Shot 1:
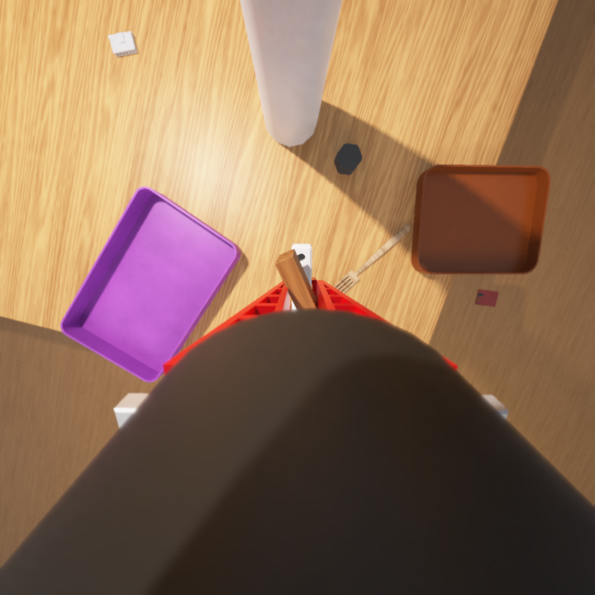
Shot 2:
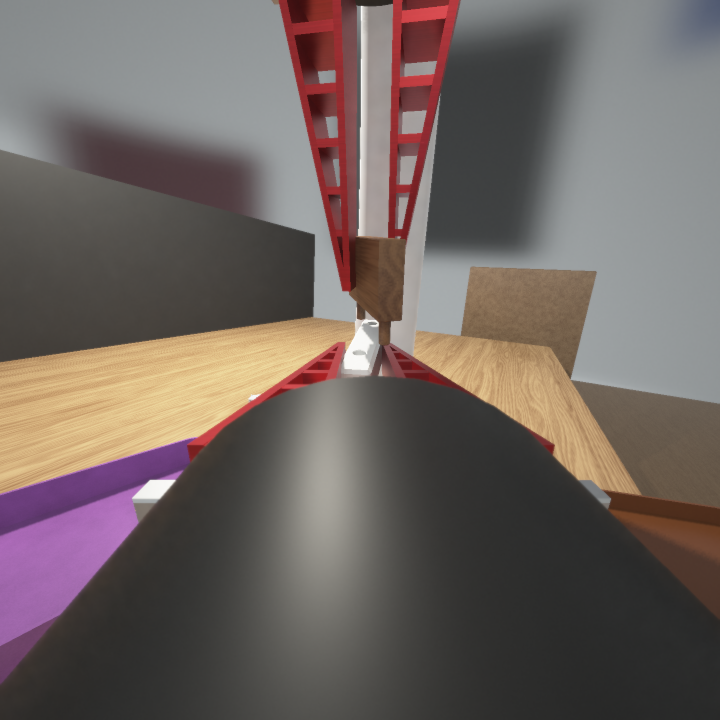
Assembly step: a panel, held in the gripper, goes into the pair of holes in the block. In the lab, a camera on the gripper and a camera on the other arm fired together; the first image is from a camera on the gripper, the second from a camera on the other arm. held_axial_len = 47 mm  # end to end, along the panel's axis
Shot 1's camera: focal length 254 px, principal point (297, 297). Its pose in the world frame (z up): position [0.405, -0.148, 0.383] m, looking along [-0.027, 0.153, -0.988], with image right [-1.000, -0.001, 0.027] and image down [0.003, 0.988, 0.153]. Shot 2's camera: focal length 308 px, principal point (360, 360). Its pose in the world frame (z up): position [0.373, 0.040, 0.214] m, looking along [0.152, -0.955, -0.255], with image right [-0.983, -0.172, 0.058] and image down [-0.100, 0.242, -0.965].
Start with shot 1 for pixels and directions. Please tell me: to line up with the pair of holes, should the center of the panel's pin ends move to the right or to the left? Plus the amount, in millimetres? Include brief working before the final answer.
Leading end at (303, 285), pair of holes at (301, 287)
Gap along the axis ≈ 2.9 mm
Pushed straight in, it lands at (303, 284)
Its miss has a component of 2.7 px to the right
Scale that way ≈ 1.27 px/mm
Offset = 2.7 / 1.27 = 2.1 mm
=> 2.1 mm left
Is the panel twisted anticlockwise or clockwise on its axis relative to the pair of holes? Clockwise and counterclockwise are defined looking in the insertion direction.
anticlockwise
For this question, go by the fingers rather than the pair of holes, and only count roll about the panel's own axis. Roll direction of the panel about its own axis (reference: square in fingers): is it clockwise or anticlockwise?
anticlockwise
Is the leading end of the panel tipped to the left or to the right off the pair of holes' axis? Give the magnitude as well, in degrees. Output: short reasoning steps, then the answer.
Leading end at (303, 285)
30 mm back along its center line: (304, 297)
If it were straight, that would be at (304, 298)
The difference has a component of 0.6 px to the right
At about 1.51 px/mm, that's 0.6 / 1.51 = 0.4 mm
Its tail end leans asin(0.4 / 30) = 1° that way, so its leading end points to the left
=> 1° left
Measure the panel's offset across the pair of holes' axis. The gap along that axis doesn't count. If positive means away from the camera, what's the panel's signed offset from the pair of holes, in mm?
-2.3 mm
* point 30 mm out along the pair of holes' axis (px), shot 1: (300, 300)
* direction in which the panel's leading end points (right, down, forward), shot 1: [0.01, -0.31, 0.95]
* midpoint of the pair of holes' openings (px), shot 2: (366, 336)
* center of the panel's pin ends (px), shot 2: (371, 329)
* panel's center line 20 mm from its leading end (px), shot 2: (371, 293)
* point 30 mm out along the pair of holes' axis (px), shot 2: (366, 280)
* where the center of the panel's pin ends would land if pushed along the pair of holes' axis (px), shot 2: (371, 334)
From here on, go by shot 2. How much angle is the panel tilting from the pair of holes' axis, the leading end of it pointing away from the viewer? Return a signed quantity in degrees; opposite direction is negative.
-1
